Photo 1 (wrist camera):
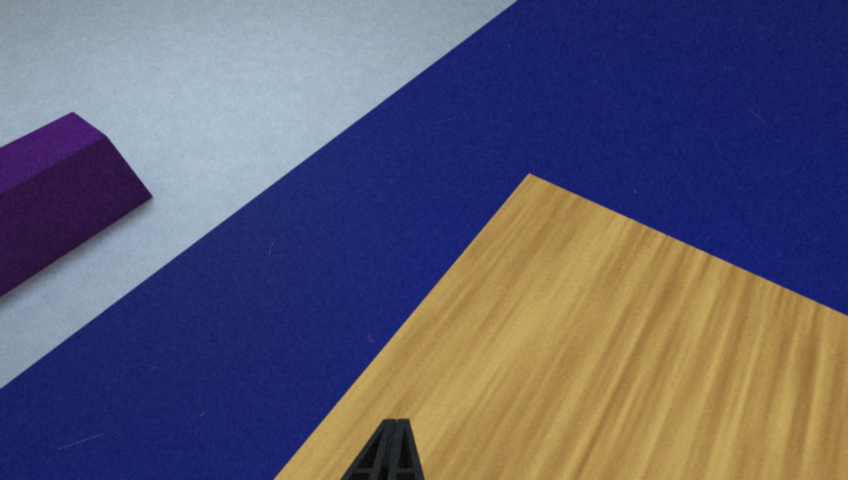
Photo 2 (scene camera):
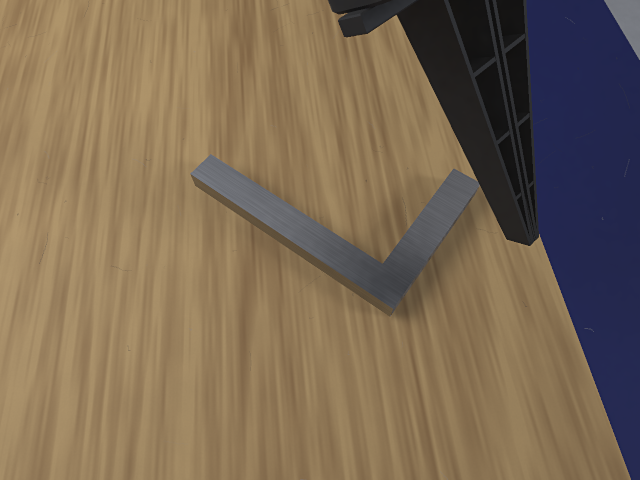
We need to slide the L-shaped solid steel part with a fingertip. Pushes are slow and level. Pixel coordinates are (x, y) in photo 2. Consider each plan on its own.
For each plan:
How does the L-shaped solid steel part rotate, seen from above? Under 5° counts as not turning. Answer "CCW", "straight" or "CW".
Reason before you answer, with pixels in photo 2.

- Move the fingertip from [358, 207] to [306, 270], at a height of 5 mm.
Center of mass: [343, 229]
Looking along the push, its line passes 1 mm right of the center of mass.
That leaves almost no lever to turn it.
Answer: straight

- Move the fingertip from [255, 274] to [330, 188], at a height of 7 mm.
Center of mass: [343, 229]
Looking along the push, its line passes 22 mm left of the center of mass.
Pushing on the left turns it clockwise.
Answer: CW
